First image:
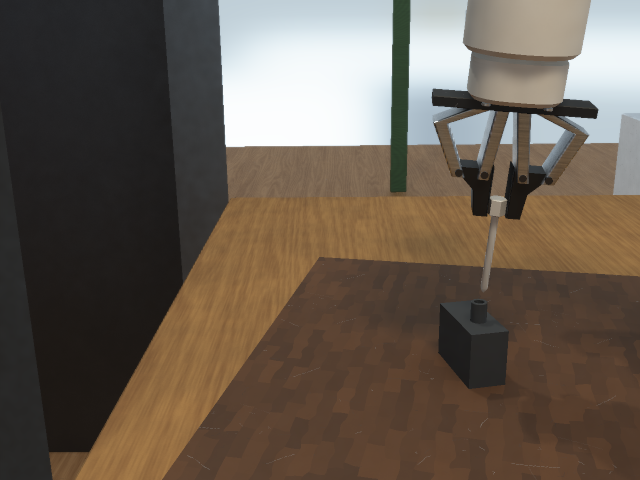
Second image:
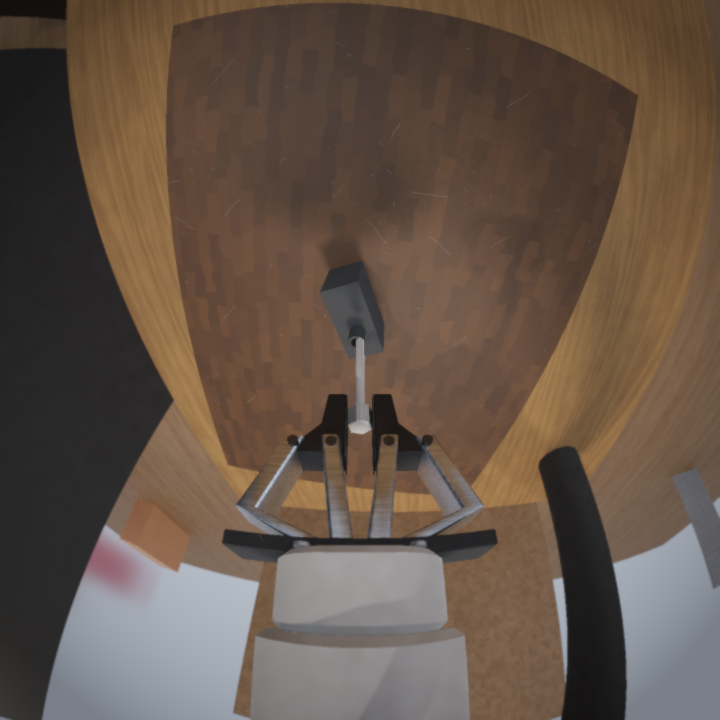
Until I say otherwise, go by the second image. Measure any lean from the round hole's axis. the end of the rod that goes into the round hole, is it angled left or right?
left

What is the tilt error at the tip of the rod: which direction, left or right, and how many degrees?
Left, 5°

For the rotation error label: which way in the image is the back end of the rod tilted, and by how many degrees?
Right, 5°

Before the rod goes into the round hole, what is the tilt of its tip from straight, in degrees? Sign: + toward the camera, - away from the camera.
+4°

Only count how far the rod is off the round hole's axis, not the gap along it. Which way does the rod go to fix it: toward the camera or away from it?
Away from the camera, 6.8 mm.

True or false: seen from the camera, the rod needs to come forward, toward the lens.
False

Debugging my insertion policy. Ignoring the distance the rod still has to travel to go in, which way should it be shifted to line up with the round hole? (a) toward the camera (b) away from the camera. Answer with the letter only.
b

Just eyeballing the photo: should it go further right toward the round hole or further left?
It should go further left.

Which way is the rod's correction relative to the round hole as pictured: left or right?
Left

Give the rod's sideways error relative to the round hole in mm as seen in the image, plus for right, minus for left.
+2.0 mm
